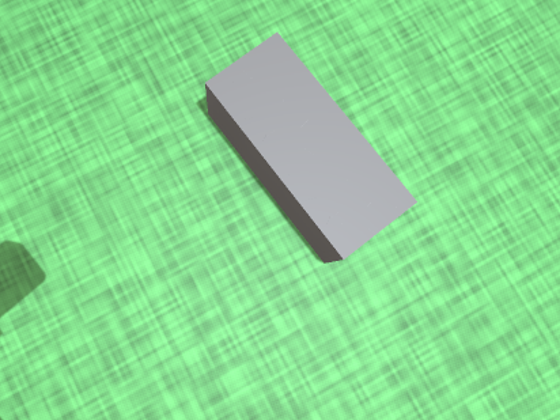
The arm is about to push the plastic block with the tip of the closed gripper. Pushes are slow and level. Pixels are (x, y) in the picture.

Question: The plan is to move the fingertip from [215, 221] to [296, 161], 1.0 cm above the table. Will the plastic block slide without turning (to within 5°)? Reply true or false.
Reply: true
